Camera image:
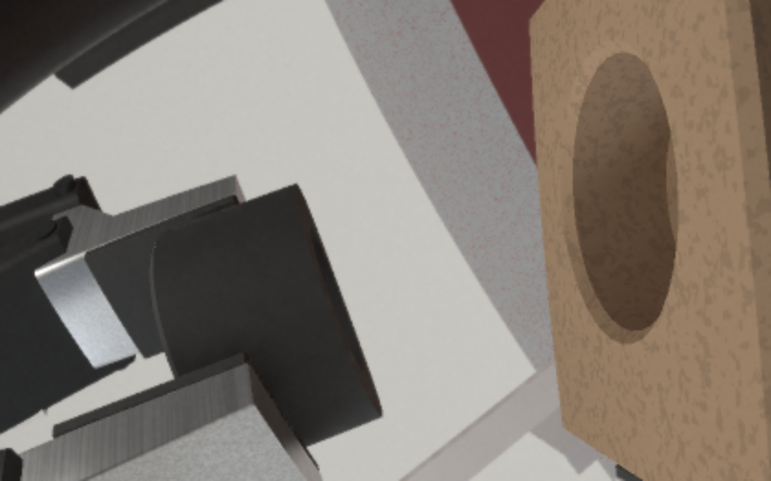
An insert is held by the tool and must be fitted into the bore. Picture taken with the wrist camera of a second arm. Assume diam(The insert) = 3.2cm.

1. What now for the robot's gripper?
Swing the insert's tail end 16° up in the image, pivoting on its leading end. Shift the insert 10.9 mm up in the image and 17.1 mm toward the camera. Then slide it straight in.

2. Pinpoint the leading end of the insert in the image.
(336,301)

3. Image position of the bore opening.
(607,192)

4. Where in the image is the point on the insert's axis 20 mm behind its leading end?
(203,351)

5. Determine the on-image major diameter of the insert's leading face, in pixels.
249 px

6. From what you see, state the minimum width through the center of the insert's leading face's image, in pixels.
17 px

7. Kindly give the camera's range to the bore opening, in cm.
8.0 cm

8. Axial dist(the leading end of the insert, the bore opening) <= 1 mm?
no

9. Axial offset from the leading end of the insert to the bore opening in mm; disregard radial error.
32.5 mm

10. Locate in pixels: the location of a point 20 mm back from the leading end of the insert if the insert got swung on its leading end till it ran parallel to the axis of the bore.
(192,310)

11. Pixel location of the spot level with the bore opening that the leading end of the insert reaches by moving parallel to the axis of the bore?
(569,280)
